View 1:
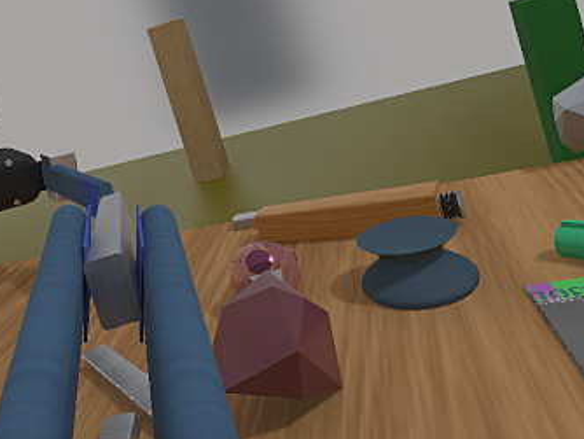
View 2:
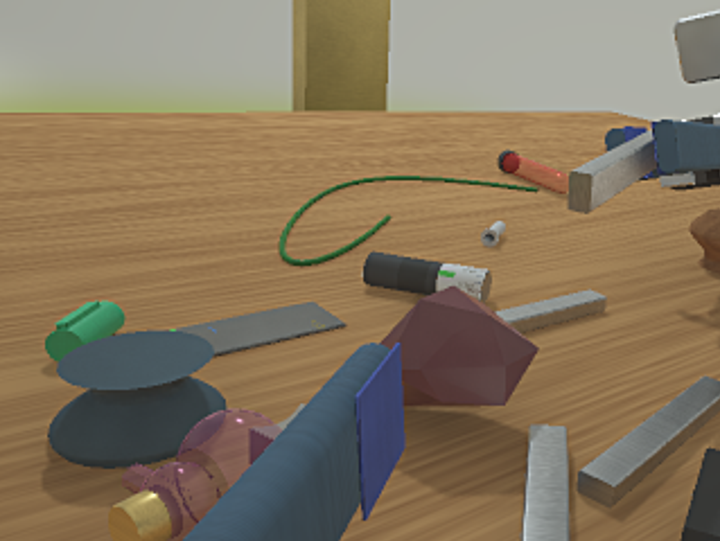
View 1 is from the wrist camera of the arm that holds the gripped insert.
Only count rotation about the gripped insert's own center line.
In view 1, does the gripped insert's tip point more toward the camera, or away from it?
away

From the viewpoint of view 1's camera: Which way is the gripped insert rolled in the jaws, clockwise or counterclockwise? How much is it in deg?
18° counterclockwise

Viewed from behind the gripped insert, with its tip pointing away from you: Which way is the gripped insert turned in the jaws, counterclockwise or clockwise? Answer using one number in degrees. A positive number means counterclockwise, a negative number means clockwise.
18
